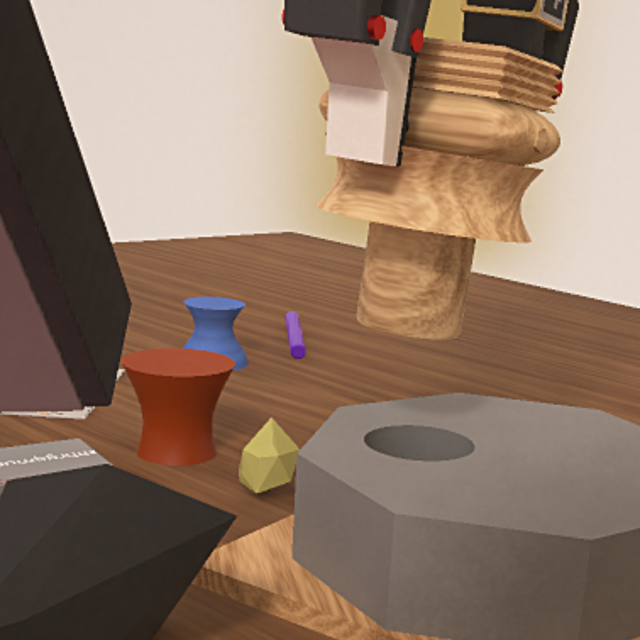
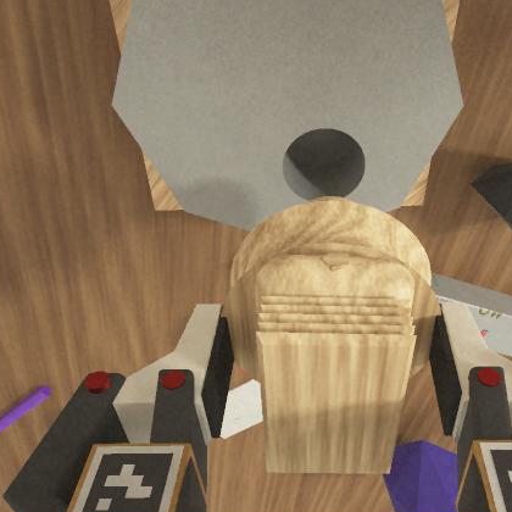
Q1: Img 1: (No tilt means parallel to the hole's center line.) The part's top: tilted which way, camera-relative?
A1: Away from the camera.

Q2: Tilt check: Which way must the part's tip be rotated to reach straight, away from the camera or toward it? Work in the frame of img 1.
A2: The tip must be rotated 3.5° away from the camera.

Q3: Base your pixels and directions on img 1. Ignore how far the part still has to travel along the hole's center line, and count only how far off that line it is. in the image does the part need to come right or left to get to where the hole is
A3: right

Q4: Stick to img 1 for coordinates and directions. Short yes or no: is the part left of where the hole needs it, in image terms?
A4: Yes

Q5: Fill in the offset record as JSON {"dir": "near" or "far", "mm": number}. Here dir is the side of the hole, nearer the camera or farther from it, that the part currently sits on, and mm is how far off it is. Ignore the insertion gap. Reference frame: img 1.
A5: {"dir": "far", "mm": 3.2}

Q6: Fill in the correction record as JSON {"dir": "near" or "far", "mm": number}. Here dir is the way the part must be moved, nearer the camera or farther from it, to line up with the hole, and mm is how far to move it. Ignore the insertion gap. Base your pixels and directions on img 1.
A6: {"dir": "near", "mm": 3.2}

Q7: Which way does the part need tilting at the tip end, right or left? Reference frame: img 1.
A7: Right

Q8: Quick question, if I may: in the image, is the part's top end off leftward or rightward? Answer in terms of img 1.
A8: It is off 4.2° rightward.

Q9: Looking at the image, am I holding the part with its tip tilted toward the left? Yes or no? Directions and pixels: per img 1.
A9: Yes
